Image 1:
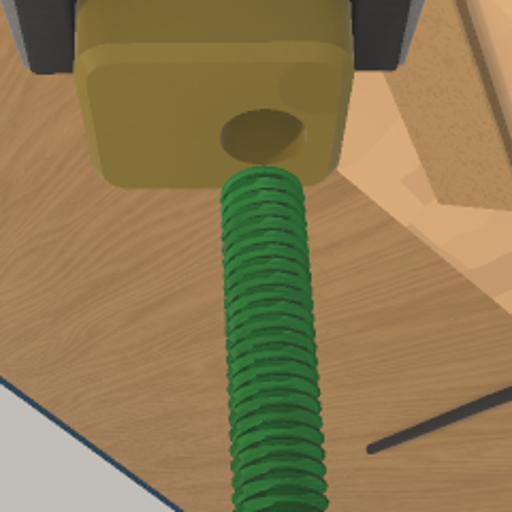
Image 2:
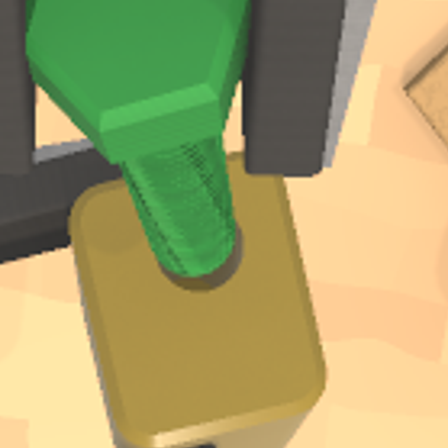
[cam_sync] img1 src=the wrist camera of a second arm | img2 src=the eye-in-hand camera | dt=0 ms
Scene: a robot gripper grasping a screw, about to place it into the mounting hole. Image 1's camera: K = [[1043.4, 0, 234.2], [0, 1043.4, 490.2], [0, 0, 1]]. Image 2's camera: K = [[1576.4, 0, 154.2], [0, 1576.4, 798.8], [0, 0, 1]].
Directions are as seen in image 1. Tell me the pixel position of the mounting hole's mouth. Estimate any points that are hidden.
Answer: (263, 137)

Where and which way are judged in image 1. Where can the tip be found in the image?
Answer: (261, 192)

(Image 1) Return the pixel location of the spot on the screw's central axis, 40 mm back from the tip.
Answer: (277, 449)

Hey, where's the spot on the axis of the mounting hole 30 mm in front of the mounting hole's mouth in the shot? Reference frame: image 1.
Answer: (269, 325)

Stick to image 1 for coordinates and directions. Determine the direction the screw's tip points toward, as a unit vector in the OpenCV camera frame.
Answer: [-0.04, -0.91, 0.40]

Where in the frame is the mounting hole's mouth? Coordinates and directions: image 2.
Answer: (199, 245)

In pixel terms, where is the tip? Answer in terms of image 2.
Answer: (192, 233)

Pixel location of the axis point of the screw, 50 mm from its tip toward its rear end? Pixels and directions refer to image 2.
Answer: (159, 106)

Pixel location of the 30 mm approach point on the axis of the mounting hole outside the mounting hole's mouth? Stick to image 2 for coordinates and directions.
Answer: (208, 181)

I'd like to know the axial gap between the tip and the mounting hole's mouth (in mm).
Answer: 10.1 mm

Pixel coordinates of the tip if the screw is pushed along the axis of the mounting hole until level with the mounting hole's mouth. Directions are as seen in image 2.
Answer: (189, 252)

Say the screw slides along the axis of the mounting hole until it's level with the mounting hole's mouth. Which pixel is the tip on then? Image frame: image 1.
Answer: (260, 131)

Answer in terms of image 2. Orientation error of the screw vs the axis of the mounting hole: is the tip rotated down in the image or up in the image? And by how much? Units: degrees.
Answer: 0°

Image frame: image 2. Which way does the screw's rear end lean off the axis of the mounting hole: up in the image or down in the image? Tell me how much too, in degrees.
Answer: 0°

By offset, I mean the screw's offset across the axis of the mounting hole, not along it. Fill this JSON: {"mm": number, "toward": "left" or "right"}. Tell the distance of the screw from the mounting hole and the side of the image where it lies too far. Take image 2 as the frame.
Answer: {"mm": 1.3, "toward": "left"}

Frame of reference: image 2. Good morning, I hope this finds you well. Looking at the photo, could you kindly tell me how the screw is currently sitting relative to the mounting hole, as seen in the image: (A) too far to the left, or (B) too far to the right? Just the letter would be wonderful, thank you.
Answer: A

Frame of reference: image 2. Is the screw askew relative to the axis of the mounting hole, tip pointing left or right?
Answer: right

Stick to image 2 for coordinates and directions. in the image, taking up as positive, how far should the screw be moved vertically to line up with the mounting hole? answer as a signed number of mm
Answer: +0.9 mm

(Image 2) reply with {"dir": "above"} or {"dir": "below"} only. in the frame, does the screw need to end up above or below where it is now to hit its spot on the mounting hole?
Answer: {"dir": "above"}

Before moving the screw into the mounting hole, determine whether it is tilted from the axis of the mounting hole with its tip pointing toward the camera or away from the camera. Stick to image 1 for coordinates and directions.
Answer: away

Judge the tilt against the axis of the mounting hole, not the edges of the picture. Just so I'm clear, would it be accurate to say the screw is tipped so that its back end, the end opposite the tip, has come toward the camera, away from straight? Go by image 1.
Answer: Yes
